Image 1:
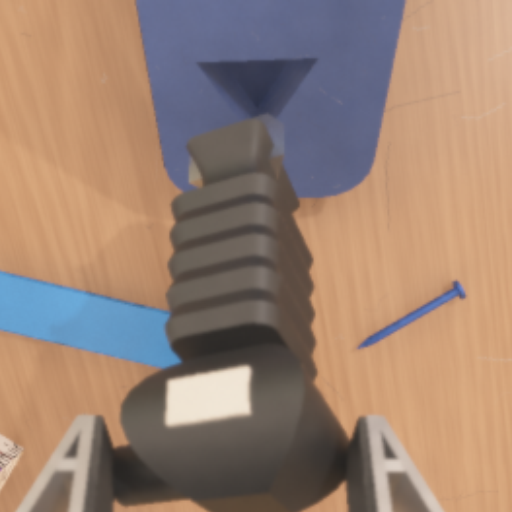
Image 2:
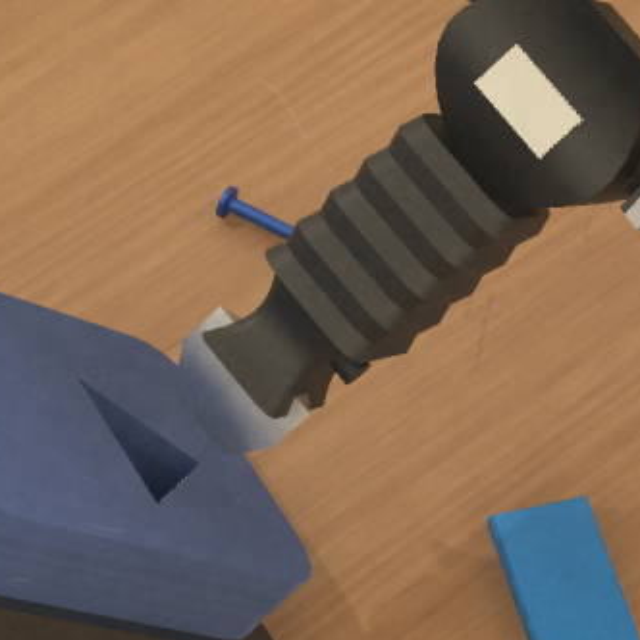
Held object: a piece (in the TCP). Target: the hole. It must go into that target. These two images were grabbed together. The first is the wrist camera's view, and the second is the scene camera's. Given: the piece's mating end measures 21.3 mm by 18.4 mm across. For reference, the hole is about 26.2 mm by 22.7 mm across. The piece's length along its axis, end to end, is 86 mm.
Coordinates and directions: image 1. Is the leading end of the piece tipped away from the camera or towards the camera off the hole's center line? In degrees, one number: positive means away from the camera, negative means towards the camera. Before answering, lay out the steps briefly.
If it were straight, the piece would be seen about 42° from end-on
It's seen about 44° from end-on
Its back end leans 44 - 42 = 2° away from the camera, so its leading end points towards the camera
=> -2
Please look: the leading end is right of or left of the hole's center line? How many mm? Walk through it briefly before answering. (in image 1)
Leading end at (246, 134), hole at (257, 91)
Gap along the axis ≈ 9.8 mm
Pushed straight in, it lands at (245, 102)
Its miss has a component of 11.7 px left
Scale that way ≈ 4.44 px/mm
Offset = 11.7 / 4.44 = 2.6 mm
=> 2.6 mm left
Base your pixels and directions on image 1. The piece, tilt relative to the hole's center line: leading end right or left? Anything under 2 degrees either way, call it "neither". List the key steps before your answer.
Leading end at (246, 134)
50 mm back along its center line: (245, 328)
If it were straight, that would be at (248, 325)
The difference has a component of 3.2 px left
At about 5.16 px/mm, that's 3.2 / 5.16 = 0.6 mm
Its back end leans asin(0.6 / 50) = 1° that way, so its leading end points right
=> neither
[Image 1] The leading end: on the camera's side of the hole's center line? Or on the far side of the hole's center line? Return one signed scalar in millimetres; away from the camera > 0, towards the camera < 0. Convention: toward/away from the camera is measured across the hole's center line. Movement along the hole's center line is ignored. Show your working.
Image 1: leading end at (246, 134), hole at (257, 91)
Image 2: leading end at (207, 422), hole at (145, 448)
Let g be the gap along the axis, d the offset away from image 1's camera, and s the offset to the right in image 1
s ≈ -2.6 mm
In image 1 it looks 8.3 mm out along the axis: 0.63 g + 0.77 d + 0.01 s = 8.3
In image 2 it looks 9.5 mm out along the axis: 0.94 g + 0.3 d + 0.18 s = 9.5
Solving: g = 9.7 mm, d = 2.9 mm
=> +2.9
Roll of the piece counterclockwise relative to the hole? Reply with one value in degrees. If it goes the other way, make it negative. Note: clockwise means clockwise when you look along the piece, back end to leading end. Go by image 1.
+20
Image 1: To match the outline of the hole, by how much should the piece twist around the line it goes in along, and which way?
Clockwise, 20°.
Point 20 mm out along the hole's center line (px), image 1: (258, 158)
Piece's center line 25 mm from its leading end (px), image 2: (323, 315)
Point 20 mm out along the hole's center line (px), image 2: (234, 362)
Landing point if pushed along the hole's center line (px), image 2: (163, 463)
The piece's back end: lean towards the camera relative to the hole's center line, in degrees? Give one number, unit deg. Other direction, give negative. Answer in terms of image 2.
-1
